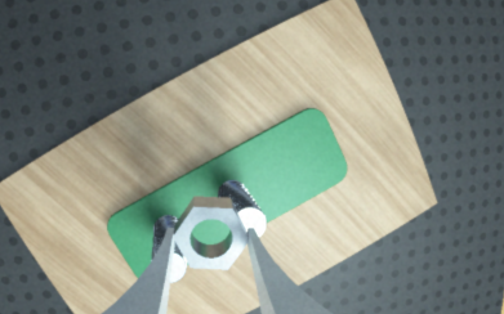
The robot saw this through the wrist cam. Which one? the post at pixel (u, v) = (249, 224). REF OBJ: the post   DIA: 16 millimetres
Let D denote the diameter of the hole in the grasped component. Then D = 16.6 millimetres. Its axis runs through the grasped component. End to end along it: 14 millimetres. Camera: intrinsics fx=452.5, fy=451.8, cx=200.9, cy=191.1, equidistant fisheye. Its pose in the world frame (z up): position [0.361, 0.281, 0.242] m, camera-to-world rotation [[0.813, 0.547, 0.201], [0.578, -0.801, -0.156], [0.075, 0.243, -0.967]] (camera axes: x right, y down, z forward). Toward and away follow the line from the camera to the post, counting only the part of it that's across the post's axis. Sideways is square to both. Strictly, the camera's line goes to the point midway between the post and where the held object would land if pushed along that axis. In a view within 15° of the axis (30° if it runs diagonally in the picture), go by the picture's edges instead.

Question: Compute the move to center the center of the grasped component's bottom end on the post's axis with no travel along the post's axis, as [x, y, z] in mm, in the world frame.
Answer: [14.7, 8.8, 0.0]
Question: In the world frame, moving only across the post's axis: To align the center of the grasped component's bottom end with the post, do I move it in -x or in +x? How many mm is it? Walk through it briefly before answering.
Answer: Move right ≈ 15.2 mm, along [0.52, 0.85, 0.00]
Move away from the camera ≈ 8.0 mm, along [0.85, -0.52, 0.00]
x: 15.2 × 0.52 + 8.0 × 0.85 = 14.7 mm
Final answer: +x, 14.7 mm
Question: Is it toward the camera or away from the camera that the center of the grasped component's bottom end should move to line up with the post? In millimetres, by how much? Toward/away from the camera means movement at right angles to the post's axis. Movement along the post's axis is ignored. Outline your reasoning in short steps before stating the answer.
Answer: Leading end at (210, 226), post at (249, 224)
Gap along the axis ≈ 4.5 mm
Pushed straight on, it lands at (209, 222)
Its miss has a component of 17.6 px toward the camera
Scale that way ≈ 2.21 px/mm
Offset = 17.6 / 2.21 = 8.0 mm
Final answer: Away, 8.0 mm
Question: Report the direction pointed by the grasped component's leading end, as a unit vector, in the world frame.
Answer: [0.03, 0.09, -1.00]
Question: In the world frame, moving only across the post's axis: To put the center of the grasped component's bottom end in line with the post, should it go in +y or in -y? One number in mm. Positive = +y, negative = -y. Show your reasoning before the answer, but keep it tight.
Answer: Move right ≈ 15.2 mm, along [0.52, 0.85, 0.00]
Move away from the camera ≈ 8.0 mm, along [0.85, -0.52, 0.00]
y: 15.2 × 0.85 + 8.0 × -0.52 = 8.8 mm
Final answer: 8.8
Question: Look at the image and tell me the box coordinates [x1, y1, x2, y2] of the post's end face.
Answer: [232, 208, 265, 240]
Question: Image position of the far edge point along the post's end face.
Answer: (255, 239)
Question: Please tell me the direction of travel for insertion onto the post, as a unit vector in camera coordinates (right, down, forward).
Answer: [-0.08, -0.24, 0.97]
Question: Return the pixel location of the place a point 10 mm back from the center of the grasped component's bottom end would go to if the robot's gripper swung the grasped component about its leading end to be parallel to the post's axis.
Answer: (213, 234)
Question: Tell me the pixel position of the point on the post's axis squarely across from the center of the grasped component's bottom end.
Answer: (251, 228)
